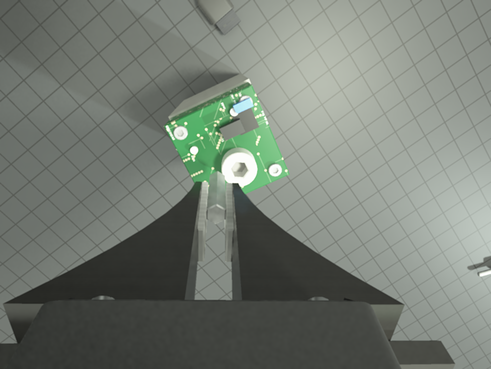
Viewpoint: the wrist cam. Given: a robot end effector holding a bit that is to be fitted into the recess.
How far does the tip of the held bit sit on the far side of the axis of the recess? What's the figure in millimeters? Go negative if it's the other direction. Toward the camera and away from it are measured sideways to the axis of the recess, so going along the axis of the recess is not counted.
0.5
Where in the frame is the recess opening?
(239, 170)
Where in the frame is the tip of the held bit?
(217, 178)
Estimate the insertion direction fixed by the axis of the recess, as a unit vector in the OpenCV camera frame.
[-0.07, -0.33, 0.94]
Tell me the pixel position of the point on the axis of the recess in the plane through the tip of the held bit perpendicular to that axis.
(240, 176)
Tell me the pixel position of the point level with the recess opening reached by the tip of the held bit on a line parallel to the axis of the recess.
(217, 172)
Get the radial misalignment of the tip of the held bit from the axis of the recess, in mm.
9.6
